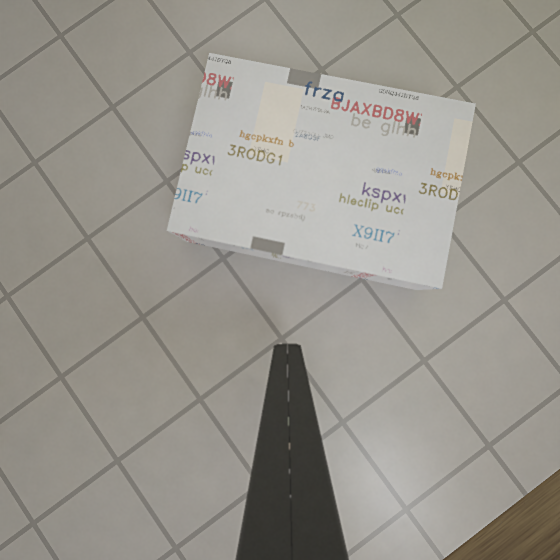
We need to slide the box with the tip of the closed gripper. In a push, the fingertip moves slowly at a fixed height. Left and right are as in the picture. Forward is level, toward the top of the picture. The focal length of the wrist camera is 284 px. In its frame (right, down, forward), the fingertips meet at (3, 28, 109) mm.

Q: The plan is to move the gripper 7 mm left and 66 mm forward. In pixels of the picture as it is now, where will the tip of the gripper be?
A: (269, 183)

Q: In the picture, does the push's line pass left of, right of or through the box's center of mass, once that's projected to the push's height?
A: Left of it

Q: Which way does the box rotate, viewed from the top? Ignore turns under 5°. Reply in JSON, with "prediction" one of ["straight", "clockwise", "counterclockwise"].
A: {"prediction": "clockwise"}

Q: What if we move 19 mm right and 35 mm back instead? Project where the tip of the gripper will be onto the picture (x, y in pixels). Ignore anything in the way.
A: (337, 446)
